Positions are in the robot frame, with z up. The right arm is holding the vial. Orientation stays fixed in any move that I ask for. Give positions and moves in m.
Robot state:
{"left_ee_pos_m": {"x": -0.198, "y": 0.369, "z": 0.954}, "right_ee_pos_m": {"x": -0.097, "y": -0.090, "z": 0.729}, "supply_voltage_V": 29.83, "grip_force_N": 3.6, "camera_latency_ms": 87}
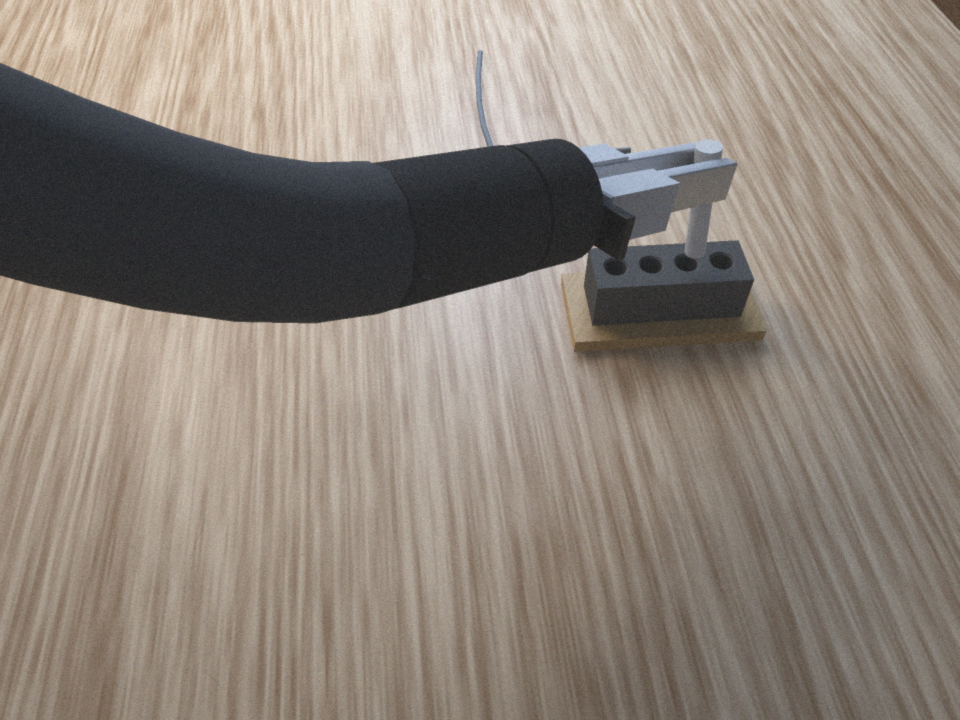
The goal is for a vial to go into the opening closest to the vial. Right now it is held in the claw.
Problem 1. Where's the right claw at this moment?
{"x": -0.097, "y": -0.090, "z": 0.729}

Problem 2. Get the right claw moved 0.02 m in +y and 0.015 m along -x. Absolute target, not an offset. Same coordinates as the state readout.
{"x": -0.112, "y": -0.070, "z": 0.729}
